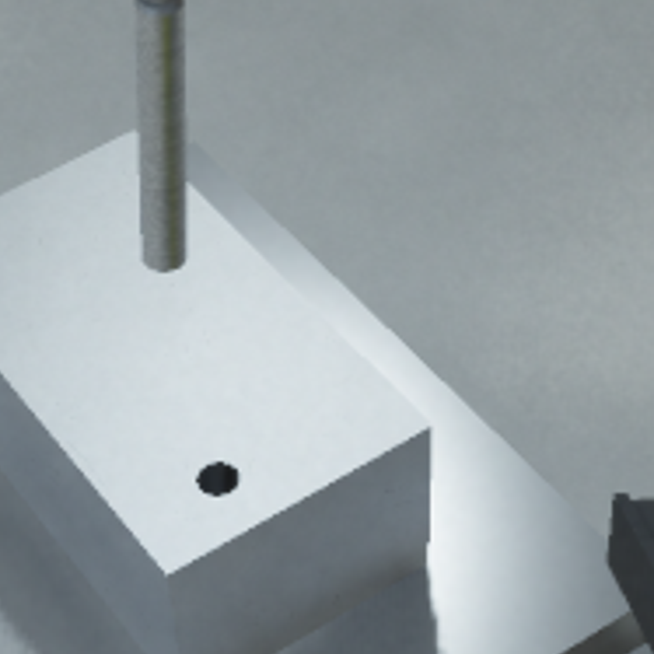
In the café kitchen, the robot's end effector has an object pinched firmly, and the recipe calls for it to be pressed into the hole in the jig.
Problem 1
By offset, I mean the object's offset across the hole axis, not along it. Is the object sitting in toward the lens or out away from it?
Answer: in
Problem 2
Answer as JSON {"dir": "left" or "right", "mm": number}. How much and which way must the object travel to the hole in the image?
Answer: {"dir": "right", "mm": 2.8}
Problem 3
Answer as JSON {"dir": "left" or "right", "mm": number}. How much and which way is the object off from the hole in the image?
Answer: {"dir": "left", "mm": 2.8}
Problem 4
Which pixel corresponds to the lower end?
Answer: [164, 260]
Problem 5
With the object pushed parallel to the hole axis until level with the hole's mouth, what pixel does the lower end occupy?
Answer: [198, 533]
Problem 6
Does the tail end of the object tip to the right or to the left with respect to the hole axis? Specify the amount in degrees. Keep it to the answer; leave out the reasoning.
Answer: 5° right
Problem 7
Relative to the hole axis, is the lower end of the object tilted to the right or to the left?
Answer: Left
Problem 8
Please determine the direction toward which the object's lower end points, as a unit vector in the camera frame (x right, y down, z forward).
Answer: [0.02, 0.66, 0.75]
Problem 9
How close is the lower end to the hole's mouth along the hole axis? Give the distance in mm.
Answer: 39.8 mm
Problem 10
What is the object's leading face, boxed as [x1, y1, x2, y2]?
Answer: [146, 248, 182, 272]
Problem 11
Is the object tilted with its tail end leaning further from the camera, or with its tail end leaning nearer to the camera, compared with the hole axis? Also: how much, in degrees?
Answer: 3° further
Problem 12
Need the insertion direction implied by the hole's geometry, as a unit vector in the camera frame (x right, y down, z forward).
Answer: [0.09, 0.62, 0.78]
